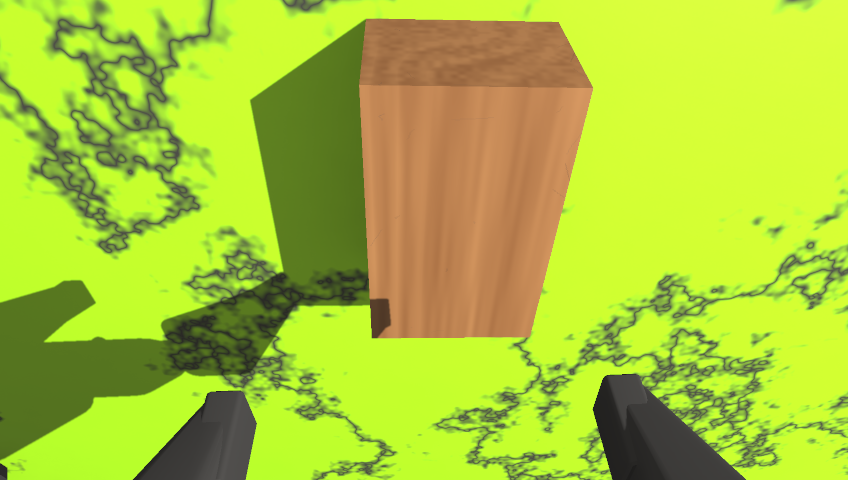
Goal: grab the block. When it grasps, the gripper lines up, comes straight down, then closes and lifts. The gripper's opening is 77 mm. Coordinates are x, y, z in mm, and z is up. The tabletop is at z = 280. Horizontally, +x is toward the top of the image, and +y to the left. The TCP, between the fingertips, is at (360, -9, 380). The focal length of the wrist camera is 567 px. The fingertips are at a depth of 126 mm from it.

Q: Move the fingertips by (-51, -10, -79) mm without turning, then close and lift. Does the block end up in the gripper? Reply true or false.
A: true

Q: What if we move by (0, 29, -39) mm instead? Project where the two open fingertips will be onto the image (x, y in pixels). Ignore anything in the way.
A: (171, 280) and (454, 269)

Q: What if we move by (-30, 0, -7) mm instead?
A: (279, 441) and (566, 429)

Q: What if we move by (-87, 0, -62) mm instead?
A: (324, 384) and (513, 376)

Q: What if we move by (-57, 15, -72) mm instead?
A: (278, 320) and (479, 312)

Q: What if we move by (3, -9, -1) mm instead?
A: (291, 395) and (640, 381)

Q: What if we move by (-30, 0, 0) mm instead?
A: (275, 469) and (572, 456)
